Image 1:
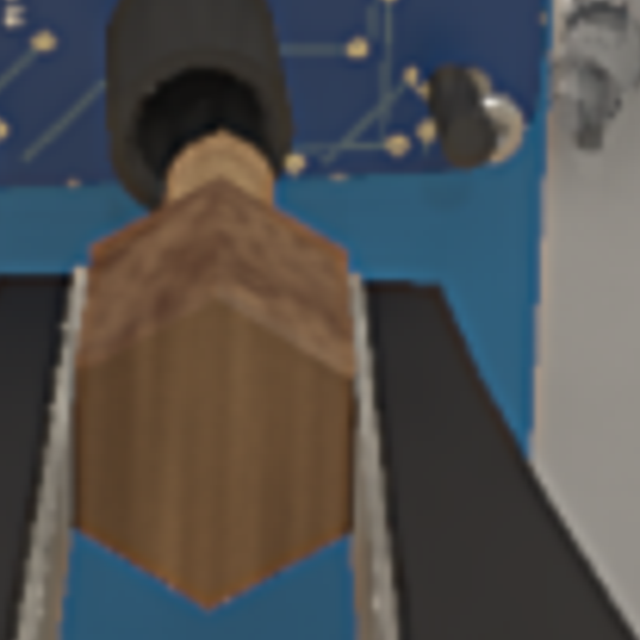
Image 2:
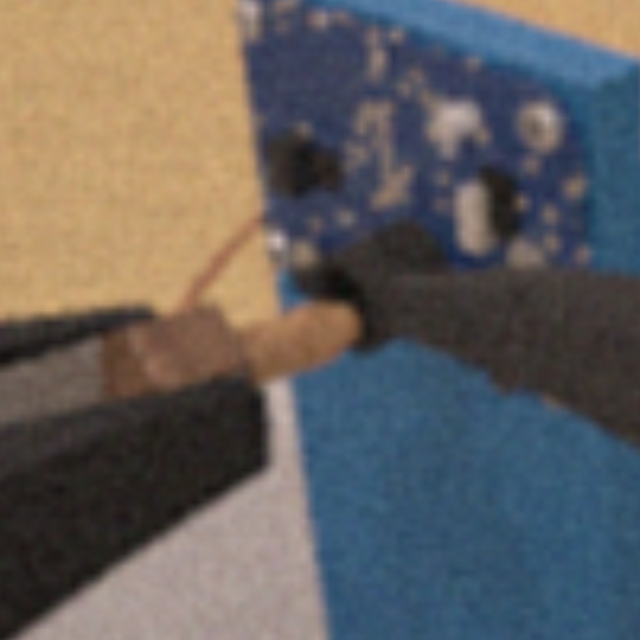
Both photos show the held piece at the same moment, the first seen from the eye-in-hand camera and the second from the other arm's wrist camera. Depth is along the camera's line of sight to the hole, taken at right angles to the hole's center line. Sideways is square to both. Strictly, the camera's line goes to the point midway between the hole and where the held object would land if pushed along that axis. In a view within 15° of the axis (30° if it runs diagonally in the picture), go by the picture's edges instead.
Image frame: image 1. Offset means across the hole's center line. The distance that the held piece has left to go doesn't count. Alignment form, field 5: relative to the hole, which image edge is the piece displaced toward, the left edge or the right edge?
Right edge
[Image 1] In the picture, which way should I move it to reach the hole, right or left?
left
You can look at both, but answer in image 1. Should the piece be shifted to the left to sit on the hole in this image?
Yes
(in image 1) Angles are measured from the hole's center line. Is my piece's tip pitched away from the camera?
Yes.
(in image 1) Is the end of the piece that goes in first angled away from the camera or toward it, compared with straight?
away
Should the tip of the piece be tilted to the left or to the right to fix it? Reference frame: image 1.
The tip should be tilted to the left.
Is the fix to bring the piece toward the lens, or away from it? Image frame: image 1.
Toward the lens, 2 mm.
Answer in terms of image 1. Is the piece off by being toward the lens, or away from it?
Away from the lens, 2 mm.
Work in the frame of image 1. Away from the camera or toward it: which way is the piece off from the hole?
away
